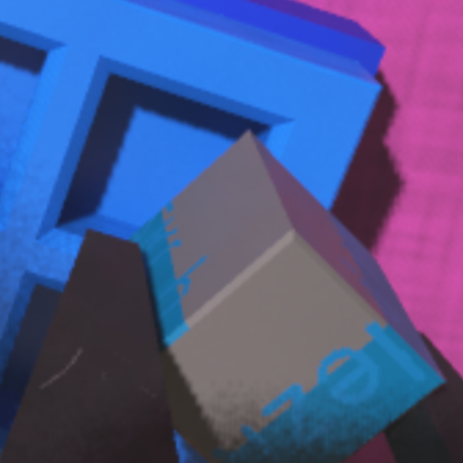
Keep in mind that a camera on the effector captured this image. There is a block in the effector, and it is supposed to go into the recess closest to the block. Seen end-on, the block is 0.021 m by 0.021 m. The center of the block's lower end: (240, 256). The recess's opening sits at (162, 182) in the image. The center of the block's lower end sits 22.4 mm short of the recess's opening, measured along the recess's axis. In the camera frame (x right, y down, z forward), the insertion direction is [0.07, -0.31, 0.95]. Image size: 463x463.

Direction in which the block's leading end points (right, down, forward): [0.03, -0.37, 0.93]
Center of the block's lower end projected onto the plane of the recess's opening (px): (223, 200)
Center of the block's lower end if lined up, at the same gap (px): (170, 236)
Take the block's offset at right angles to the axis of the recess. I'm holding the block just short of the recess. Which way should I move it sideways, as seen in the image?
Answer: Left.
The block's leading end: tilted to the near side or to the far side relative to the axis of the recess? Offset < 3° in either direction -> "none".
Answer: Near side
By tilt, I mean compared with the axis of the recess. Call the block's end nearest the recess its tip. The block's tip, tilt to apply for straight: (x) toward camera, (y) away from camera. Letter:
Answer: y
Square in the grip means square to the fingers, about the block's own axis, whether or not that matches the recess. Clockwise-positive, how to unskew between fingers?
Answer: -27°
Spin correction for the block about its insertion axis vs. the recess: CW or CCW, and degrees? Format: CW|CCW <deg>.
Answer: CCW 27
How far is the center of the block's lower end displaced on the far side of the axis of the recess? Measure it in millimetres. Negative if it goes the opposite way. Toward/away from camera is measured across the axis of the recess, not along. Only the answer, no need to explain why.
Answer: 4.1
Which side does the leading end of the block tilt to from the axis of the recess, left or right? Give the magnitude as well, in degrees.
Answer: Left, 1°
